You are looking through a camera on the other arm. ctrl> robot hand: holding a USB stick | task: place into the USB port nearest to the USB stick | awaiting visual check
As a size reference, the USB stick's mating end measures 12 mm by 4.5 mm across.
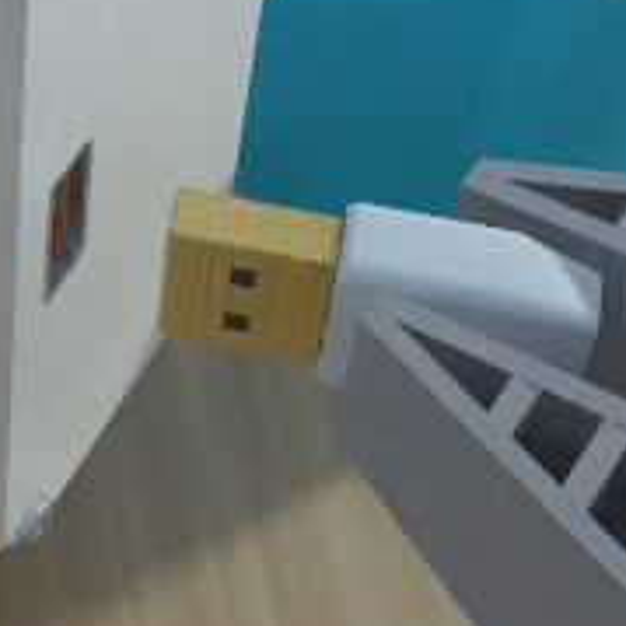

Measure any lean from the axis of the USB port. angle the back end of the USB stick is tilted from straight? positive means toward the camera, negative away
-10°
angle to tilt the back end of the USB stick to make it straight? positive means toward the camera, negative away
+10°
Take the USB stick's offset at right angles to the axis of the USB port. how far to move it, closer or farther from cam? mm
closer, 4 mm
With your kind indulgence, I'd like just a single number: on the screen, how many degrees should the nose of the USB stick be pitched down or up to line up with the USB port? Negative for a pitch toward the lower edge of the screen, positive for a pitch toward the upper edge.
+14°
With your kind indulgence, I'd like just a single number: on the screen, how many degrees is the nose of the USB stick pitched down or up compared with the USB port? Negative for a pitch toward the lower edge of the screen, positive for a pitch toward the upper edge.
-14°
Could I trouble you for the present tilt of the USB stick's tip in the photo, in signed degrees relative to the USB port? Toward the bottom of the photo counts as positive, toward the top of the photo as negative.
+14°
